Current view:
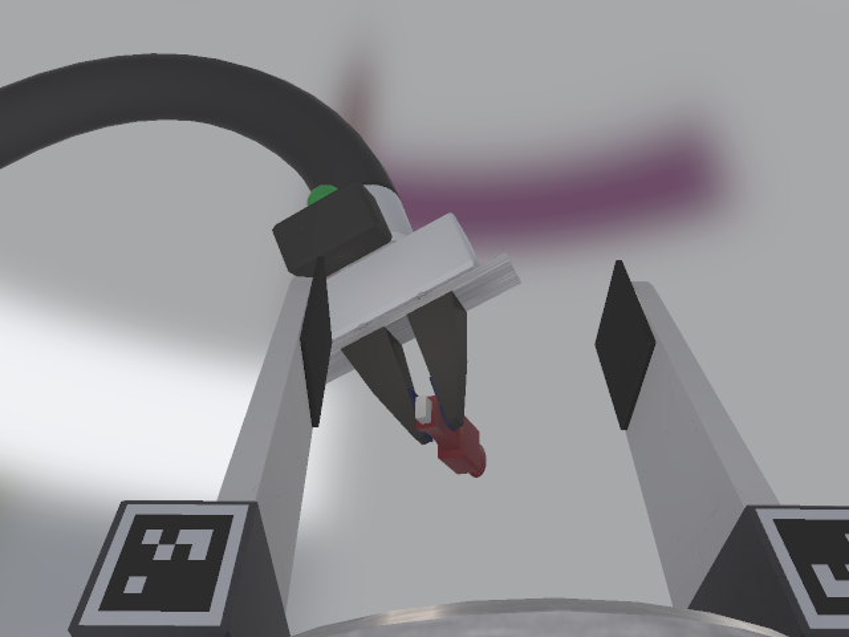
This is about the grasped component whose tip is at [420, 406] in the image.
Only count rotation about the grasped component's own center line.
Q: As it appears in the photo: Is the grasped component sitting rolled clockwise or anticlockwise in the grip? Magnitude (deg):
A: Clockwise, 19 degrees
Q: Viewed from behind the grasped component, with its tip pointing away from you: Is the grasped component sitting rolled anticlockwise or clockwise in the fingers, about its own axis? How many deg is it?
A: Anticlockwise, 19 degrees
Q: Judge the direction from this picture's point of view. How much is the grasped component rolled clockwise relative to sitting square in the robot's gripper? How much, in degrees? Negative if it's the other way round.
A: 19
